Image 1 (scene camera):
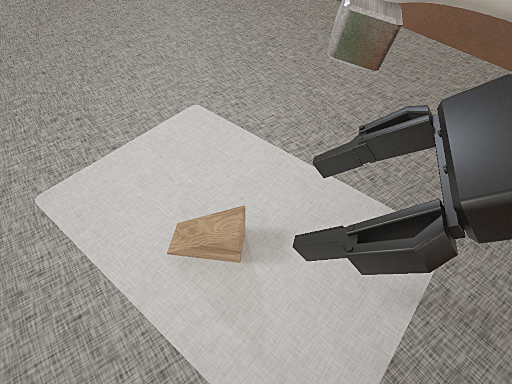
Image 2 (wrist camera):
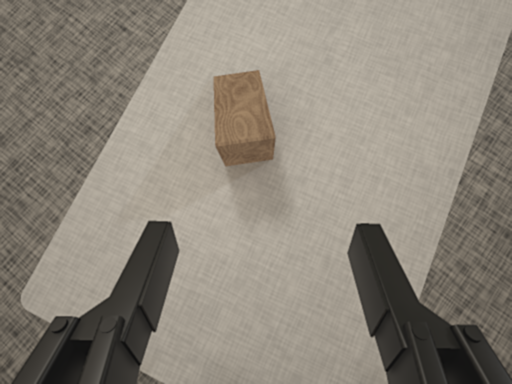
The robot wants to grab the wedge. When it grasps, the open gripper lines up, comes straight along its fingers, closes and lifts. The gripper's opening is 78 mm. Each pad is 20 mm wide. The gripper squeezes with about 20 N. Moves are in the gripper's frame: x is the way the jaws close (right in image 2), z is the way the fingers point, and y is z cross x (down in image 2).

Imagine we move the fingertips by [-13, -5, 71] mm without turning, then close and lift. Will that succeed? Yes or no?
Yes

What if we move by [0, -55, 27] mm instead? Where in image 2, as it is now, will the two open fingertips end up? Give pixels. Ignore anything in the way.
[166, 92] and [364, 91]

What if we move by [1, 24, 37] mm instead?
[200, 215] and [330, 216]
